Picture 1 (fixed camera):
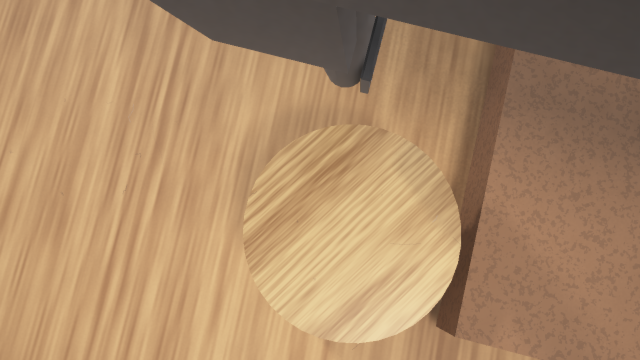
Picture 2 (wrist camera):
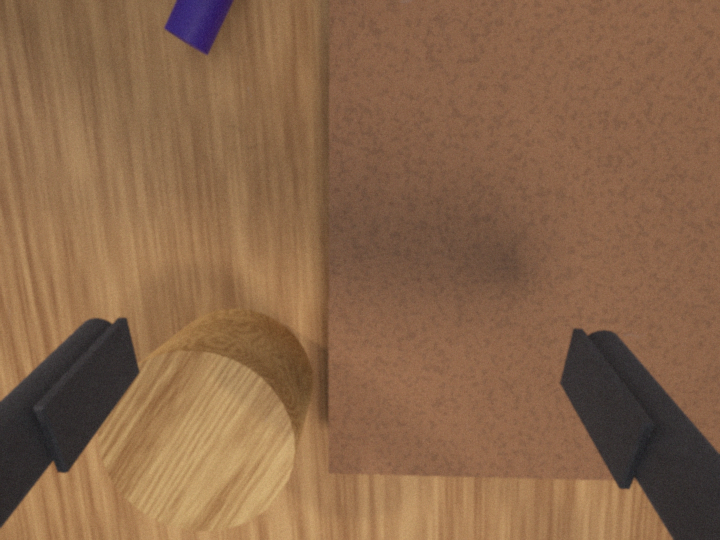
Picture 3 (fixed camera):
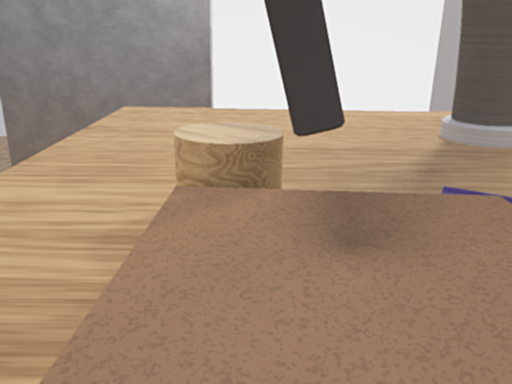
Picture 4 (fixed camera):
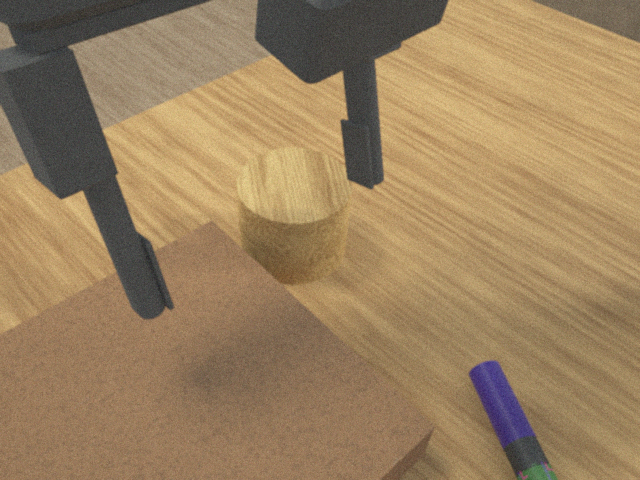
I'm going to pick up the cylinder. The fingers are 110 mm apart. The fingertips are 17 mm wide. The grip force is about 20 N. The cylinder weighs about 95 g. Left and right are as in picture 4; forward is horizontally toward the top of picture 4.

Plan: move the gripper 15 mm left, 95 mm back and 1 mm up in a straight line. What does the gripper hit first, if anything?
Nothing
